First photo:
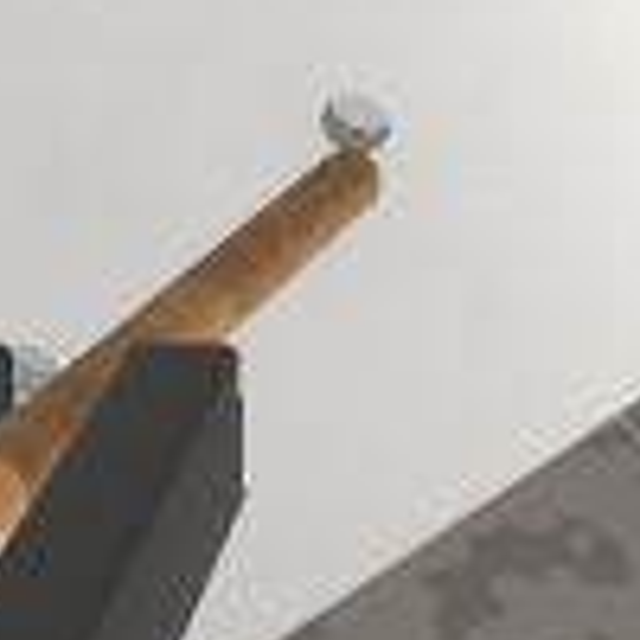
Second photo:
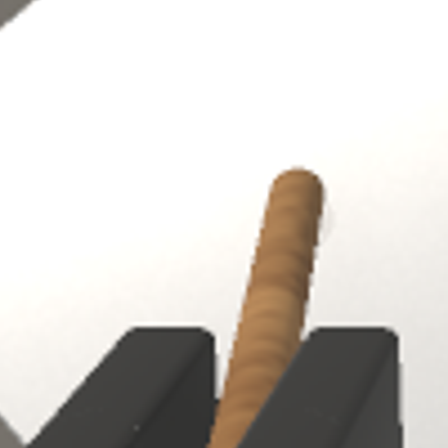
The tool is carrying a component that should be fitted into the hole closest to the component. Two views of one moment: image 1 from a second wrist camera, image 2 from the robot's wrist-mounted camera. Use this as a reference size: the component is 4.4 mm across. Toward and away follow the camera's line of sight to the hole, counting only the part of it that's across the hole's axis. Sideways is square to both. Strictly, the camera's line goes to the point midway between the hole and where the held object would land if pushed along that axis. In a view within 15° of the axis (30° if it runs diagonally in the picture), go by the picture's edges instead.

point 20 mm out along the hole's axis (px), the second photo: (259, 246)
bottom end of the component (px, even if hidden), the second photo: (297, 192)
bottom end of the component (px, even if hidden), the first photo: (352, 178)
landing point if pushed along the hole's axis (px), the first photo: (361, 156)
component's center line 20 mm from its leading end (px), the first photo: (235, 279)
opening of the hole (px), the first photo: (355, 124)
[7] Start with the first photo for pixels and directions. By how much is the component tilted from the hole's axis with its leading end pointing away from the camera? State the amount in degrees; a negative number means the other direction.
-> 12
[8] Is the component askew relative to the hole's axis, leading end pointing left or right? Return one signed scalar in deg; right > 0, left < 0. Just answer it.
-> 12
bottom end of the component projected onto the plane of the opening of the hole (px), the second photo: (303, 189)
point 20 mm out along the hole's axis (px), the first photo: (277, 301)
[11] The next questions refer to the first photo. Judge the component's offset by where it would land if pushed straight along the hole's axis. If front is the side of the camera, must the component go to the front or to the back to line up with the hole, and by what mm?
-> To the front, 2.3 mm.
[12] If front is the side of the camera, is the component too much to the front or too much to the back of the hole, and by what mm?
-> Too much to the back, 2.3 mm.
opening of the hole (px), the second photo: (305, 220)
